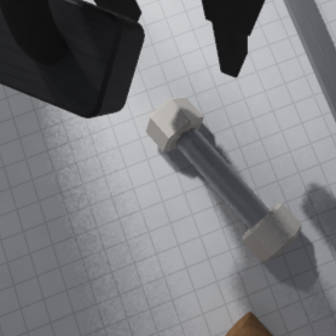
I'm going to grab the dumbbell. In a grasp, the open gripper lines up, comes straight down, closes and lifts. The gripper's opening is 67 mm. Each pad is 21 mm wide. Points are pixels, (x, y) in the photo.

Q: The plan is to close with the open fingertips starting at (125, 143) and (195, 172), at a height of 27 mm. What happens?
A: A finger hits the dumbbell on the way in.
